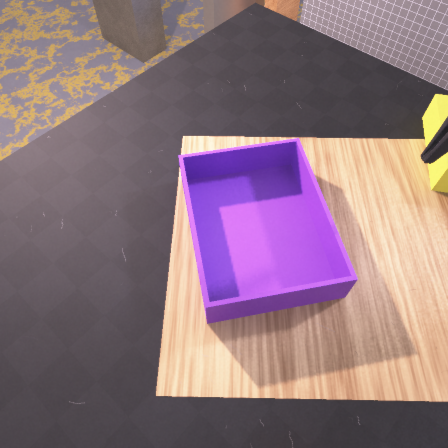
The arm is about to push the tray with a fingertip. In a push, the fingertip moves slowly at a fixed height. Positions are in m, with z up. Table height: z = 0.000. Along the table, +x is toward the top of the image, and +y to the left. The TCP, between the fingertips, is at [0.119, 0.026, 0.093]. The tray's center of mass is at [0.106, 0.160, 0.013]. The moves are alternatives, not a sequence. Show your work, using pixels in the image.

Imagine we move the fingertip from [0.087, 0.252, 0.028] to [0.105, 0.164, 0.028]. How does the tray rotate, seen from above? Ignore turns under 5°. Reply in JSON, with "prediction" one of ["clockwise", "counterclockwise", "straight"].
Center of mass: [256, 226]
Path: [158, 234] to [254, 218]
The line of the push goes through the center of mass.
That leaves almost no lever to turn it.
Answer: {"prediction": "straight"}

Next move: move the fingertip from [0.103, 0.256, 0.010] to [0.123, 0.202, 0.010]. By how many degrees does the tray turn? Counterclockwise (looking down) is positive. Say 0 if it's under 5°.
Center of mass: [256, 226]
Path: [159, 230] to [214, 213]
Looking along the push, its line passes 0.031 m left of the center of mass.
Pushing on the left turns it clockwise.
Answer: -14

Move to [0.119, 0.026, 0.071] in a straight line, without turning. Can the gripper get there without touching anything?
Path of the gripper's tip: [425, 160] to [414, 176]
Height above the table: 0.093 m to 0.071 m
Nothing is in the way.
Answer: Yes
